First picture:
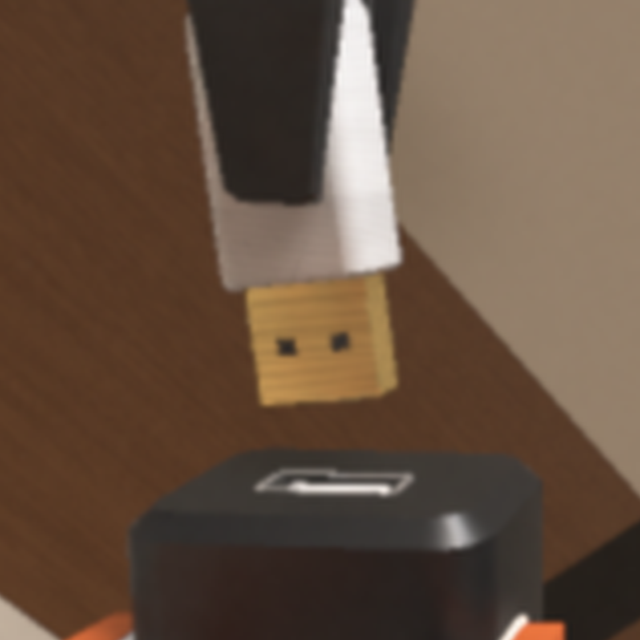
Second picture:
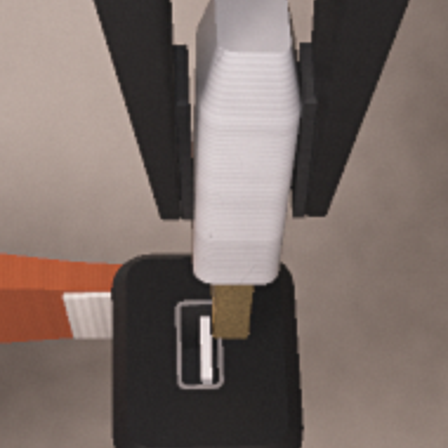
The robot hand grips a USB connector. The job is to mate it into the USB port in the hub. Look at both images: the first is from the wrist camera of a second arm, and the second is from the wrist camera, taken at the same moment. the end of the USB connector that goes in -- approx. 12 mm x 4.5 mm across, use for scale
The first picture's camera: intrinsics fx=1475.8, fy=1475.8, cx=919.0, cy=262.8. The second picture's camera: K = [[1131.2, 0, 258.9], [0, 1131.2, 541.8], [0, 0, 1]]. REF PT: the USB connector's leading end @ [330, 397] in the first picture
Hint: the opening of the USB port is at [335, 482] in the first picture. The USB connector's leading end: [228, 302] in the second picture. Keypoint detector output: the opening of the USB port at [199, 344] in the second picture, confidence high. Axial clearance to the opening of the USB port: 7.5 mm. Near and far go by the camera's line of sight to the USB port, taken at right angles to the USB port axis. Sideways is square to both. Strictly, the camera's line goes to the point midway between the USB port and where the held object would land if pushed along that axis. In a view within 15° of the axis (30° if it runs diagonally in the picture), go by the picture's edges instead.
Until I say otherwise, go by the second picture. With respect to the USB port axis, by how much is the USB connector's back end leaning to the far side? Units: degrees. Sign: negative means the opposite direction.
+7.0
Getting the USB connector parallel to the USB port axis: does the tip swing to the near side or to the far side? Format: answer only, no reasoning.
far side
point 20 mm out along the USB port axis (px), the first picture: [329, 280]
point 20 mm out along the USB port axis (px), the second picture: [197, 260]
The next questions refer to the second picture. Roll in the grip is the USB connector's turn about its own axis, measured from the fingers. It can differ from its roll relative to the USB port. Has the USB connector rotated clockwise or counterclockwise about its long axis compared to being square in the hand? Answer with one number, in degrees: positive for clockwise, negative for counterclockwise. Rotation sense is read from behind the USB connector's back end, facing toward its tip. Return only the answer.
-0.3
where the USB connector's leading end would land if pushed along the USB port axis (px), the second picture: [228, 331]
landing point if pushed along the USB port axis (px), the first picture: [333, 470]
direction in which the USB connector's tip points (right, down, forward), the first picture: [0.10, 0.99, 0.10]
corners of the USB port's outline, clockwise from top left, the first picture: [260, 488], [282, 473], [409, 476], [390, 492]
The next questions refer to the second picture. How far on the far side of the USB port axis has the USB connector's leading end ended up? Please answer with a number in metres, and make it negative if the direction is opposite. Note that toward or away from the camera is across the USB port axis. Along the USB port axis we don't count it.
+0.002
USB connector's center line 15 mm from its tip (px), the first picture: [310, 248]
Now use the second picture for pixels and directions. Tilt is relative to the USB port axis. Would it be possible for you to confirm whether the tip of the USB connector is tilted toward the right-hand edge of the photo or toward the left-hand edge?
It is tilted toward the left-hand edge.
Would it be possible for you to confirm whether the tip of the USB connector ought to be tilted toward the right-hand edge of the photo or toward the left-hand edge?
It ought to be tilted toward the right-hand edge.
